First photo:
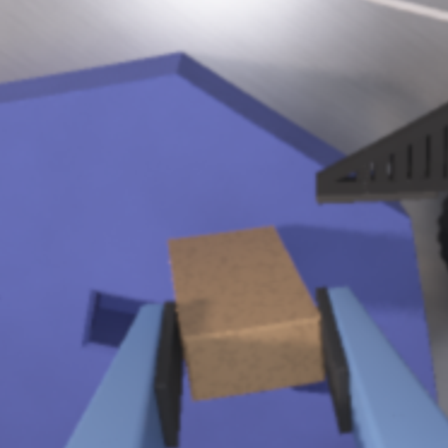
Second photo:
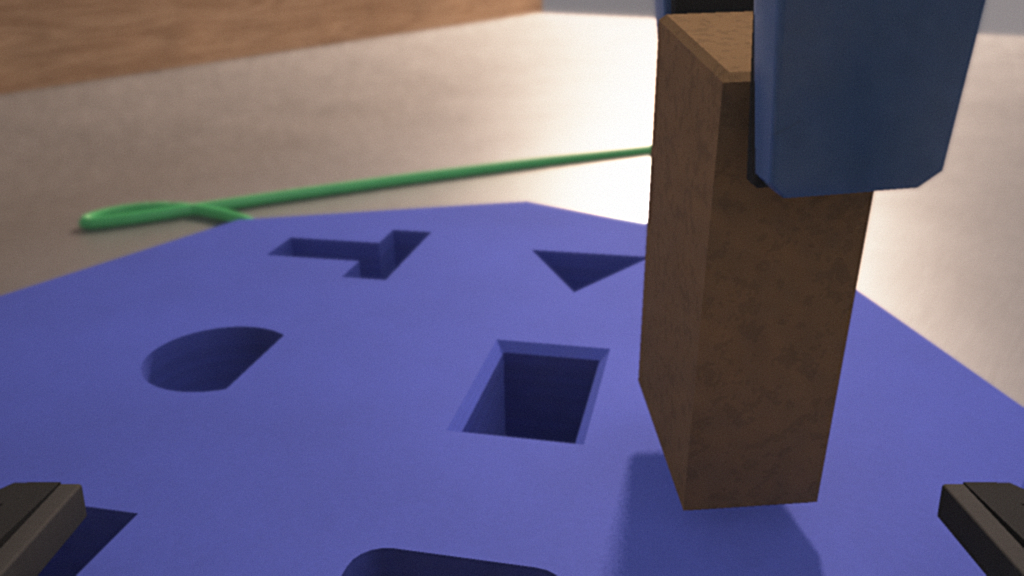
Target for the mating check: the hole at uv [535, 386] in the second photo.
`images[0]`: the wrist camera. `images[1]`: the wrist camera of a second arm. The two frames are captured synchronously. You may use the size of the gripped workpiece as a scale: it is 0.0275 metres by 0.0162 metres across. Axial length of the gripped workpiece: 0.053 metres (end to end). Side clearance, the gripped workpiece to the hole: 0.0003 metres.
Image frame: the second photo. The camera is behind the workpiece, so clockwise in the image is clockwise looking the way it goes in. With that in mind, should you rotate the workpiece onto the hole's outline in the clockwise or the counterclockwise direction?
Rotate it in the clockwise direction.
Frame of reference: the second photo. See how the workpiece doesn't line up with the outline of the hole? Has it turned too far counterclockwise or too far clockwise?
counterclockwise
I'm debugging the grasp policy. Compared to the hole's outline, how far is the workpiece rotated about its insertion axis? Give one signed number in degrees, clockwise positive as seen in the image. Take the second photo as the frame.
-17°
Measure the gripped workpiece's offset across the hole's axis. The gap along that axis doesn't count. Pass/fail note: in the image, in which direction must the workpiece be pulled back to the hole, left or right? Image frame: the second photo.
Left
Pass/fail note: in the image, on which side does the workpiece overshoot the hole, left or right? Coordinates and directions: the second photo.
Right
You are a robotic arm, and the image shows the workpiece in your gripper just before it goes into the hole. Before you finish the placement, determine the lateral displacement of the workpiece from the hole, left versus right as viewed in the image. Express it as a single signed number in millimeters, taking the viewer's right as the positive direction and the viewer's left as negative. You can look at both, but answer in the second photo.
+27 mm
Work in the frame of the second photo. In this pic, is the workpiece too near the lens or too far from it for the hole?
Too near
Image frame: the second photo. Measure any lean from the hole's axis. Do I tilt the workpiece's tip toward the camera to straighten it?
Yes.
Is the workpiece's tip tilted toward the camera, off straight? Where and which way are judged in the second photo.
No.
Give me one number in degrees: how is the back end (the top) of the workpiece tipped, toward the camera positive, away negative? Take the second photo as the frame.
+6°
